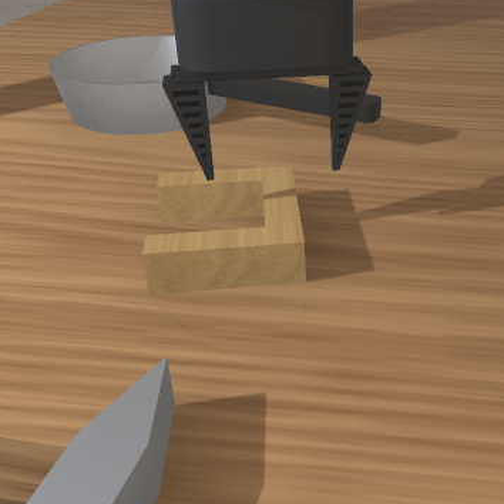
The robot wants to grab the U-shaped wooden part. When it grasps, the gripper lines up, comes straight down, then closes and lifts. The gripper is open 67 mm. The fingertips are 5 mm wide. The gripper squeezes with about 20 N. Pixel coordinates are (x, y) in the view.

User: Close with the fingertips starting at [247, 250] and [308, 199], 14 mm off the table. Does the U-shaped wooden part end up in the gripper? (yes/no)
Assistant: no
